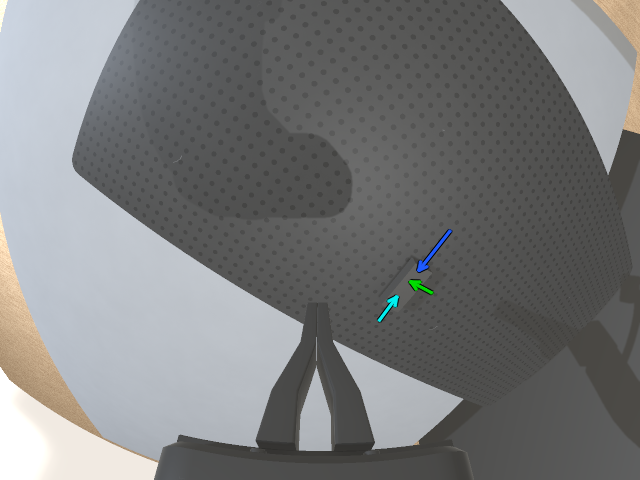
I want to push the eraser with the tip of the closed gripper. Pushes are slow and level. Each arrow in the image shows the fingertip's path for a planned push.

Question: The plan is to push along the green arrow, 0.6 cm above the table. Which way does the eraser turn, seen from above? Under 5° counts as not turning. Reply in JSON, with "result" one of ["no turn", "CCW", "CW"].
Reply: {"result": "CCW"}
